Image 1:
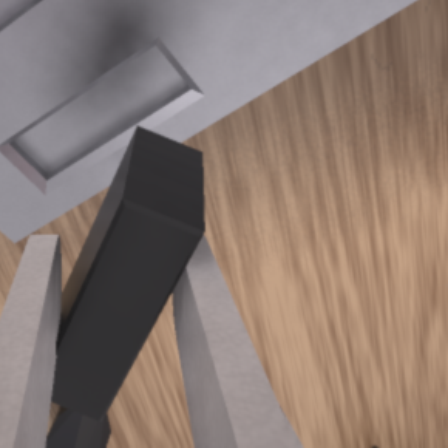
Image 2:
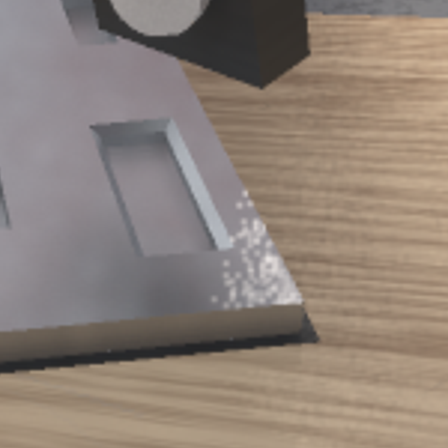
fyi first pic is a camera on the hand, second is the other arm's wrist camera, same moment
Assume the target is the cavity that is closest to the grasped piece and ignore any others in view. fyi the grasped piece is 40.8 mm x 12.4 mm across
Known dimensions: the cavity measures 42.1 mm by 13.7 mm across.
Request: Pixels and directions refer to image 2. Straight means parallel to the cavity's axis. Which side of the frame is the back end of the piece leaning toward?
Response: Left

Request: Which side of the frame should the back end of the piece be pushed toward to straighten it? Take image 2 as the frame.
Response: Right

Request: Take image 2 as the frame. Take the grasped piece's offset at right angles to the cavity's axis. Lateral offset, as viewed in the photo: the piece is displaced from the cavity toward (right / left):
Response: Right

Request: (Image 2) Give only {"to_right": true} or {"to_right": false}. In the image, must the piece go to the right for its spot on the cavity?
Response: {"to_right": false}

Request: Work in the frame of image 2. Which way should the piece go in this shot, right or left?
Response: It should go left.

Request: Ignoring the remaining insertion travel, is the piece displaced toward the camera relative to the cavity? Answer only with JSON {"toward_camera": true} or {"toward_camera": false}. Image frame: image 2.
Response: {"toward_camera": false}

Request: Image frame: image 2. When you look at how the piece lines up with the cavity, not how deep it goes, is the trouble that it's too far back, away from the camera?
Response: Yes

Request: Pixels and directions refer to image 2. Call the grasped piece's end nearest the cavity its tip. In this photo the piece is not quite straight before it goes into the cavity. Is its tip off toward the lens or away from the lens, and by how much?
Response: Away from the lens, 4°

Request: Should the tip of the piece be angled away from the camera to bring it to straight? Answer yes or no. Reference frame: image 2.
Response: no

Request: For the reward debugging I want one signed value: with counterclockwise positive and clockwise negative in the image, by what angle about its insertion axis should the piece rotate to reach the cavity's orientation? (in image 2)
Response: -32°

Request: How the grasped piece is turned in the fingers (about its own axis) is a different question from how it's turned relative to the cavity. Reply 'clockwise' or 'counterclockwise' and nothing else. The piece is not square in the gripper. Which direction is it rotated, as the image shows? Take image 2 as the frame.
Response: clockwise
